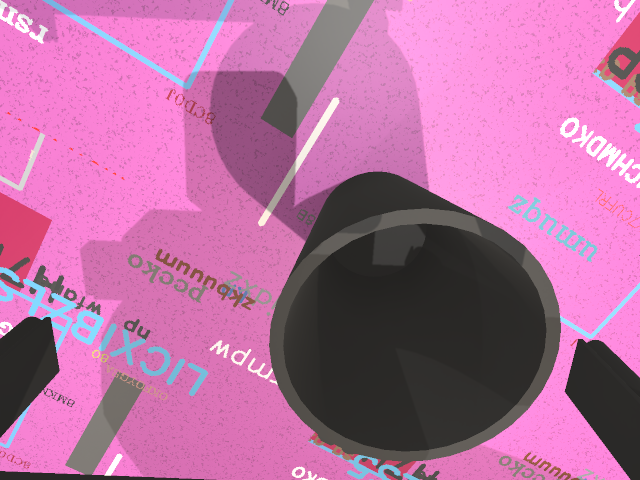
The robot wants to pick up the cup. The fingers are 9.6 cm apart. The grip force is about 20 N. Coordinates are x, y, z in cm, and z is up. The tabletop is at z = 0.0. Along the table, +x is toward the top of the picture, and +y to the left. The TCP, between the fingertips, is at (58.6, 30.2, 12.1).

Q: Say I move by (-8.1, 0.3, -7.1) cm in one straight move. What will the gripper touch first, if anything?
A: The cup

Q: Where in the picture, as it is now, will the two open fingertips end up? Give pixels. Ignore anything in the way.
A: (187, 426) and (436, 436)

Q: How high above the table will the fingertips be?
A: 5.0 cm
